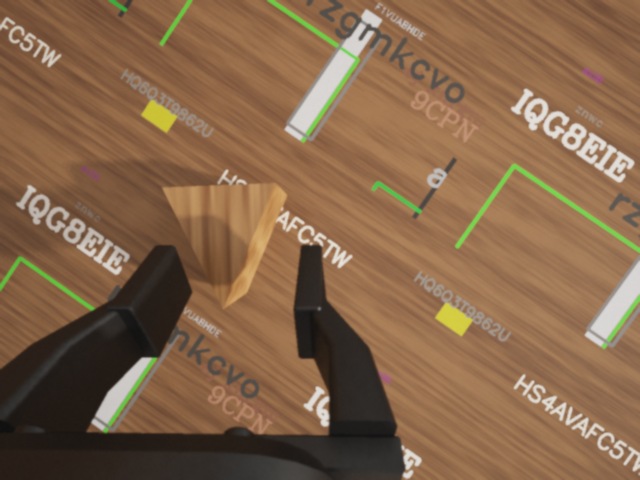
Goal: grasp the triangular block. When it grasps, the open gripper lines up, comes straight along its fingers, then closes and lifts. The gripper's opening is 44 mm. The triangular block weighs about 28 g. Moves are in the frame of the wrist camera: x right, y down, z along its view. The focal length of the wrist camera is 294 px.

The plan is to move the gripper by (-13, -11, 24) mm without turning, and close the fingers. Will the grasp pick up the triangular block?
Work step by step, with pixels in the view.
Open fingertips: (181, 241) and (277, 241)
Their height above the table: 28 mm
Way in: clear.
The fingers overlap it by 18 mm from their tips.
Width at the pads: 34 mm
Once gripped, the pads press on it about 25° from head-on.
Weight: about 28 g
Center of mass: (233, 227)
The pads can hold that.
Answer: Yes.

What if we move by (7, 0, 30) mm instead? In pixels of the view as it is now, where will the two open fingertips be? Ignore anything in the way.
(228, 263) and (320, 263)

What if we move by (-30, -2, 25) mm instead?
(144, 260) and (239, 260)
